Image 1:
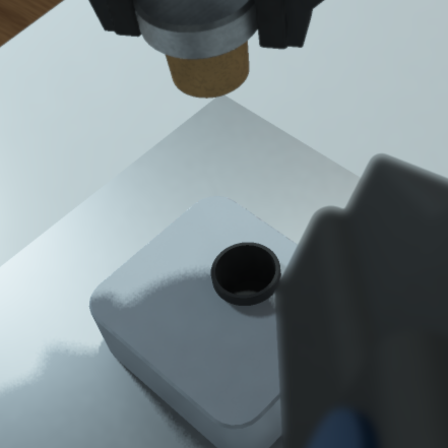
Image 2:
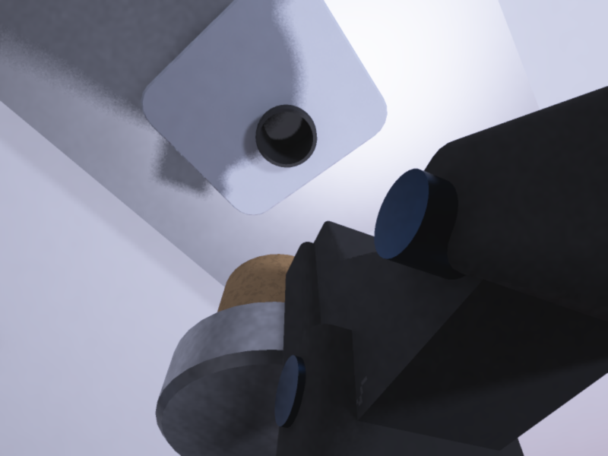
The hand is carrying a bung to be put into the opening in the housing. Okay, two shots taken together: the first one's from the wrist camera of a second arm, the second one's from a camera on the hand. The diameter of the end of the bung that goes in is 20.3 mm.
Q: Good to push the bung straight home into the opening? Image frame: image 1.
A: Yes. It's lined up and straight, so push it straight in.

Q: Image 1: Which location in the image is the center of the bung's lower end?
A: (210, 70)

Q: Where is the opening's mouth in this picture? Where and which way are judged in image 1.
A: (245, 269)

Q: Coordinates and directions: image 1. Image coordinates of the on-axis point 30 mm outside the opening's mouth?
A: (235, 213)

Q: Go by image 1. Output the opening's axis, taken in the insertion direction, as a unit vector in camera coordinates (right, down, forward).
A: [0.07, 0.55, 0.83]

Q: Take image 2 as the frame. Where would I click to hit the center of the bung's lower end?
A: (278, 296)

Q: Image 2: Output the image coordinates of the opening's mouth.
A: (286, 139)

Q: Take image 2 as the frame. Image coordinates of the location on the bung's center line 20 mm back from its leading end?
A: (273, 403)

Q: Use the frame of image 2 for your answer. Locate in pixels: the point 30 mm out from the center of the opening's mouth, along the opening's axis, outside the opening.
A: (284, 170)

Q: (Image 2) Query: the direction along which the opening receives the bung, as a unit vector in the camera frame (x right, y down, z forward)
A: [-0.03, -0.54, 0.84]

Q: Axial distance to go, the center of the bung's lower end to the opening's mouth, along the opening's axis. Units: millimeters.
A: 85.9 mm

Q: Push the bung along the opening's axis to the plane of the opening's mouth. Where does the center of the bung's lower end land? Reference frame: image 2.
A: (286, 139)

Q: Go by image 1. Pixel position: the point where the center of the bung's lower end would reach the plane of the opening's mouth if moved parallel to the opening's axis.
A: (245, 269)

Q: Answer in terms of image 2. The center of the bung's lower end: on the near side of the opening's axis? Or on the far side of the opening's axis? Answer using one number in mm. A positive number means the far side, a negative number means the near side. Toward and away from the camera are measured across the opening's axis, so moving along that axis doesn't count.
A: 0.0
